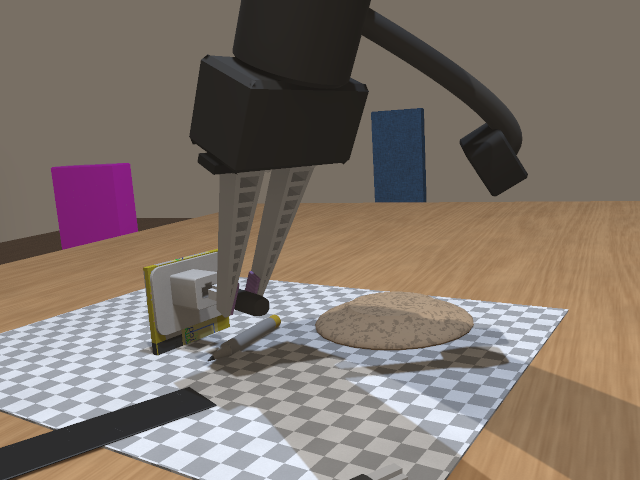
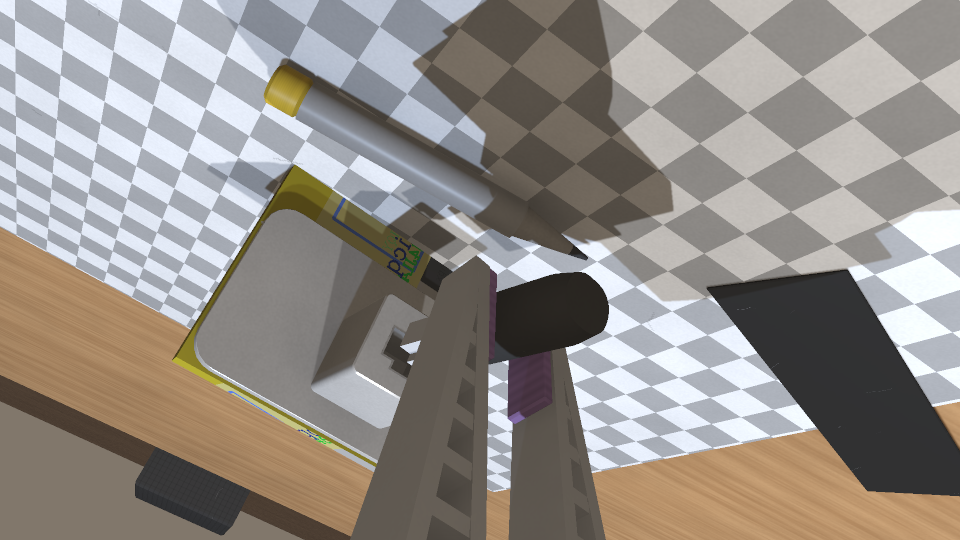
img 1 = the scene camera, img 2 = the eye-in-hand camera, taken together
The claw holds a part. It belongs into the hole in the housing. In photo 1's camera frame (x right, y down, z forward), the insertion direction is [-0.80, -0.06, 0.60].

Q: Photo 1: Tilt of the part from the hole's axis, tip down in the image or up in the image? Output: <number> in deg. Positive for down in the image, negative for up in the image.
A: -5
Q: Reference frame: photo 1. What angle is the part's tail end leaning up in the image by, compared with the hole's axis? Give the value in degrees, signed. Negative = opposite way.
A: -5
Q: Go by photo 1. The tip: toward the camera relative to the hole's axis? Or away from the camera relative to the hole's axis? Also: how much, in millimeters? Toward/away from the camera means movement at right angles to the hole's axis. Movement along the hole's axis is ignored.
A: 0.0 mm
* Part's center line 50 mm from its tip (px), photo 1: (260, 306)
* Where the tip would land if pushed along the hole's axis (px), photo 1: (208, 291)
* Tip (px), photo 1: (215, 292)
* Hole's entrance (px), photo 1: (209, 291)
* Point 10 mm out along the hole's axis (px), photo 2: (429, 344)
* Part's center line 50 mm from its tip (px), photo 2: (581, 304)
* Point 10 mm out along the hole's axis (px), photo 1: (218, 292)
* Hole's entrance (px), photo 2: (409, 353)
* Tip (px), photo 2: (422, 348)
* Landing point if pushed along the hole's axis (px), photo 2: (409, 353)
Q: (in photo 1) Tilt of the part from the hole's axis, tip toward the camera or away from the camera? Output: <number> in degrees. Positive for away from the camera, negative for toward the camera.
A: 7
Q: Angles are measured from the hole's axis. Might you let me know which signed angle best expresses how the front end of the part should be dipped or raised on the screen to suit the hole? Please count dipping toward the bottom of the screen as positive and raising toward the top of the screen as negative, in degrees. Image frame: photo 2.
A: +5°
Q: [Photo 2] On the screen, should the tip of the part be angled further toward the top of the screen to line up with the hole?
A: No
